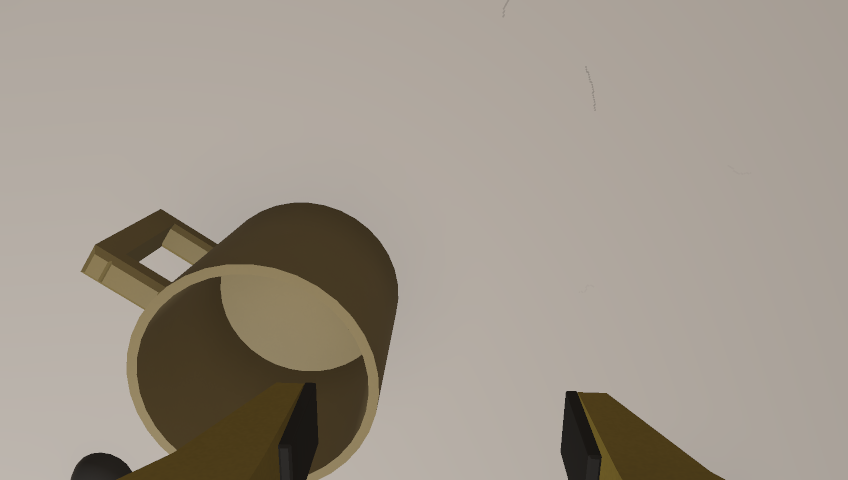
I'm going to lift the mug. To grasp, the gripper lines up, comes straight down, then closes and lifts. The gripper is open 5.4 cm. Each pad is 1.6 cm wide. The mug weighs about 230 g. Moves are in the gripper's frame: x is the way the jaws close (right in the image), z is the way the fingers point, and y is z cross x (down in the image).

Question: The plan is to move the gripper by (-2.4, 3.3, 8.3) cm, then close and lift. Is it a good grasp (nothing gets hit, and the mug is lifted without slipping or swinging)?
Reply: Yes
